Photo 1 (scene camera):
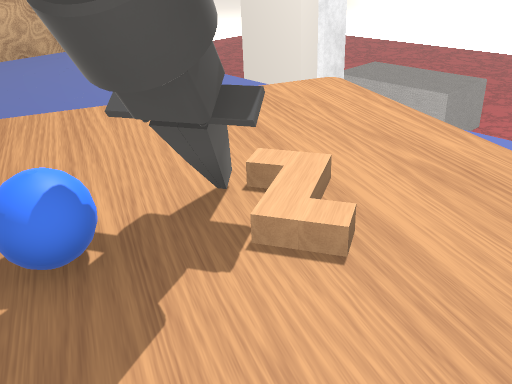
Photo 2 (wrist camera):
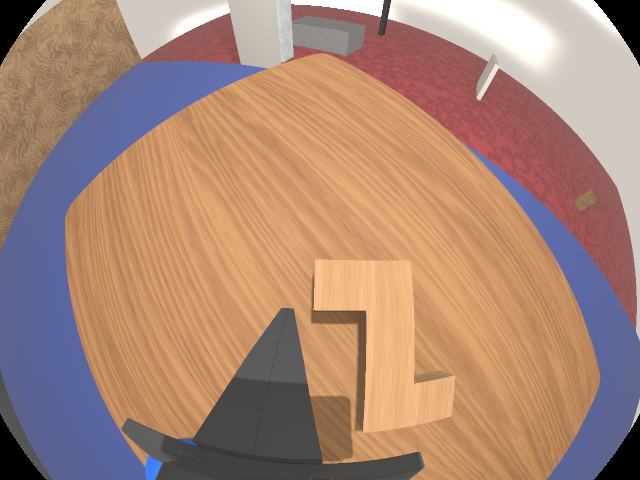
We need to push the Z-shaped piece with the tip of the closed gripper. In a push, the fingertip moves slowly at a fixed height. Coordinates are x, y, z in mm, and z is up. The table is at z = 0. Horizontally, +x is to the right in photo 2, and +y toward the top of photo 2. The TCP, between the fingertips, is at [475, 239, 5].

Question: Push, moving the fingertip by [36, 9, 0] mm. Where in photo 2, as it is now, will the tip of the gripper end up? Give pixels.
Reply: [350, 303]

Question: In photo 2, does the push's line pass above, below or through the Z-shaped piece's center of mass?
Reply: Above it

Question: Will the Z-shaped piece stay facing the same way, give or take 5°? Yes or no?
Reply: No

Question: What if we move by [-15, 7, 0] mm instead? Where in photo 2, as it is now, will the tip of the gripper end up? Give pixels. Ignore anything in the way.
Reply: [262, 304]

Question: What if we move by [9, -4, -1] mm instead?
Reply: [303, 326]

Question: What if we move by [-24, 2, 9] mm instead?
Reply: [243, 311]

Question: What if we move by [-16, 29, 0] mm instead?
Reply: [263, 268]
